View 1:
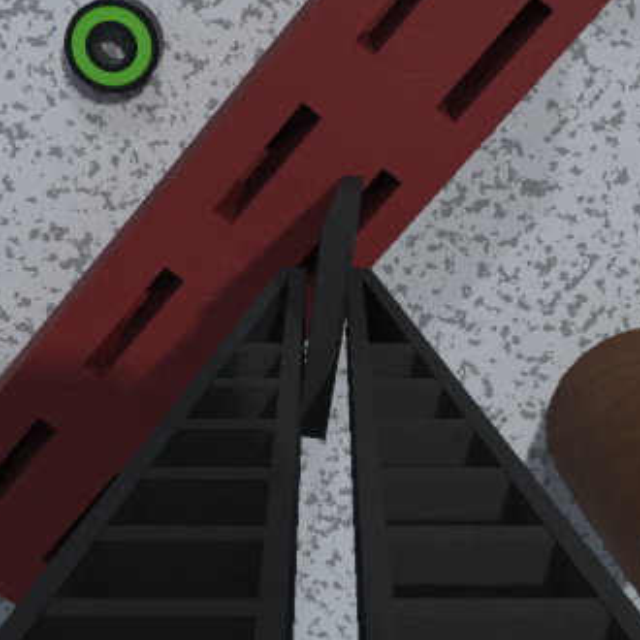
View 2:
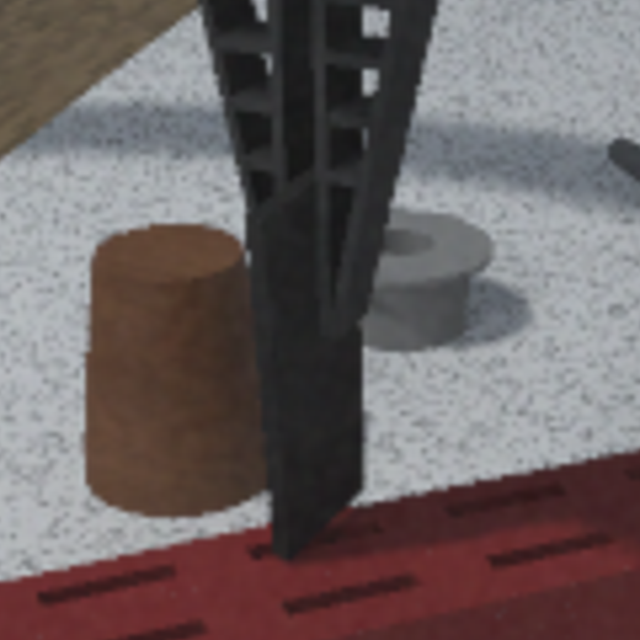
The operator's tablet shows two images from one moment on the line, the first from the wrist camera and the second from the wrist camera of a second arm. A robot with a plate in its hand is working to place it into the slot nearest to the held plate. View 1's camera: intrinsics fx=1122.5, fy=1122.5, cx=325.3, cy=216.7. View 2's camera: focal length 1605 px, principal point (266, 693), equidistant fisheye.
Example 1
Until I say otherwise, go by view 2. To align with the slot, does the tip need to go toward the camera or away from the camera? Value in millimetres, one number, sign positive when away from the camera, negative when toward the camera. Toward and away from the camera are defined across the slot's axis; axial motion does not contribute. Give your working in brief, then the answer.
View 2: tip at (321, 521), slot at (314, 540)
View 1: tip at (345, 243), slot at (346, 228)
Let g be the gap along the axis, d the offset away from view 2's camera, and s the offset to the right in view 2
s ≈ 1.1 mm
In view 2 it looks 3.4 mm out along the axis: 0.84 g + 0.55 d = 3.4
In view 1 it looks 2.8 mm out along the axis: 0.3 g + 0.86 d + 0.42 s = 2.8
Solving: g = 2.9 mm, d = 1.7 mm
So: -1.7
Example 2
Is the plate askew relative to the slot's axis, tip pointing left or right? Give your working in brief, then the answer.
Tip at (321, 521)
50 mm back along its center line: (307, 296)
If it were straight, that would be at (319, 270)
The difference has a component of 11.6 px left
At about 6.08 px/mm, that's 11.6 / 6.08 = 1.9 mm
Its tail end leans asin(1.9 / 50) = 2° that way, so its tip points right
So: right
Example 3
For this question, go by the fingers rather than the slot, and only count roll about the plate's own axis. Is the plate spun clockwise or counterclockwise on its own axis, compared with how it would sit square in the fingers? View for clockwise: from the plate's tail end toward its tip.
clockwise
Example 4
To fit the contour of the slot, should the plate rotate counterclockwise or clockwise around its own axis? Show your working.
Across its tip, its midline runs from (313, 518) to (328, 525)
Matched to the slot, that would run from (317, 515) to (324, 527)
So it's rolled about 33° counterclockwise
So: clockwise
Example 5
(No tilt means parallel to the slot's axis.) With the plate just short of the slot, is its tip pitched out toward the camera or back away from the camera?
Back away from the camera
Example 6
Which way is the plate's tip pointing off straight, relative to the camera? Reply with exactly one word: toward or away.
away
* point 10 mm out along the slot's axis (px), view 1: (347, 245)
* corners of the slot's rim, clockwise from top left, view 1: (383, 167), (402, 183), (311, 286), (292, 271)
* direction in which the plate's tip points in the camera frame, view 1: [0.05, -0.12, 0.99]
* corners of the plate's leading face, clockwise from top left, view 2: (273, 556), (351, 481), (366, 488), (289, 563)
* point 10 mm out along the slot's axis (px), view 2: (314, 493)
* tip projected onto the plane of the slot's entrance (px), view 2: (321, 535)
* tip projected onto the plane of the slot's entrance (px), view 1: (345, 238)
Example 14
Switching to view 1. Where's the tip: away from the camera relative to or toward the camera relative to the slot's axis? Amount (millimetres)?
away, 2.0 mm
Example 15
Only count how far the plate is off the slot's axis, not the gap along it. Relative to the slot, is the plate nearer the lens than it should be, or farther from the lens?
Farther
